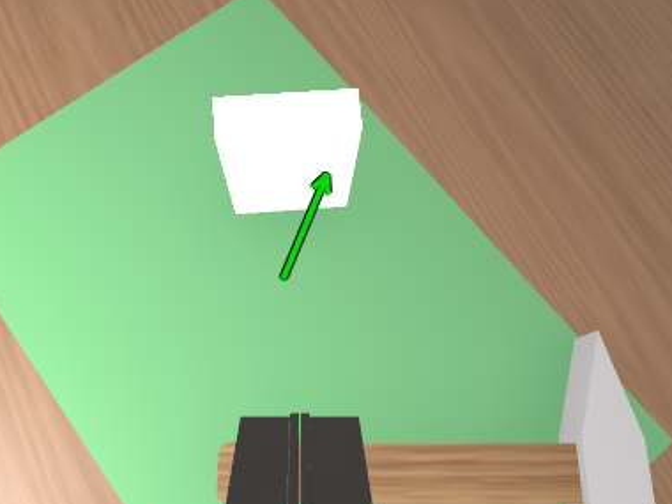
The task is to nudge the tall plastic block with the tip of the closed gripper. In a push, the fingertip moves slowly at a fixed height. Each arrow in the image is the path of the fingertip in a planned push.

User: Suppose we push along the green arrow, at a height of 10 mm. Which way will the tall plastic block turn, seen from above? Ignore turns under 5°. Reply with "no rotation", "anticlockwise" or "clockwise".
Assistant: anticlockwise
